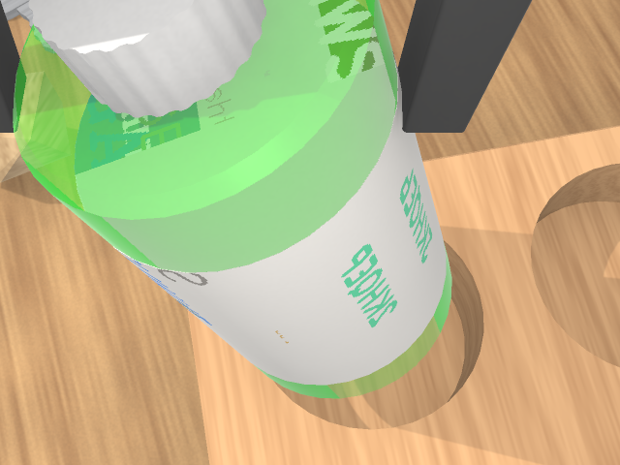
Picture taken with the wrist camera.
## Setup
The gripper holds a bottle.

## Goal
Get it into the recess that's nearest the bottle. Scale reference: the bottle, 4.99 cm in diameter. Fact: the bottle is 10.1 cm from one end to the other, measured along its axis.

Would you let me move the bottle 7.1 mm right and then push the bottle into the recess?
No. Tilt the bottle's top 16 deg right, pivoting on its lower end. Then make that move, and slide it straight in.
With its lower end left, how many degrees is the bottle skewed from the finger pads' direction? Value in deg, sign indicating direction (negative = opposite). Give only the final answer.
-21
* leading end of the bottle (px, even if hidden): (339, 293)
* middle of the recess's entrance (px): (365, 314)
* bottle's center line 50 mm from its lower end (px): (270, 185)
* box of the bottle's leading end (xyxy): [244, 203, 442, 390]
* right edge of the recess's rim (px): (482, 338)
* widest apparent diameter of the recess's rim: 233 px
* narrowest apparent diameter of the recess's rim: 216 px
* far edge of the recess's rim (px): (385, 213)
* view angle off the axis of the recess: 19 deg
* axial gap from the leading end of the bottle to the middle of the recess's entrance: 11.7 mm
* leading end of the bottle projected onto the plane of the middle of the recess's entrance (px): (336, 309)
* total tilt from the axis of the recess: 16 deg
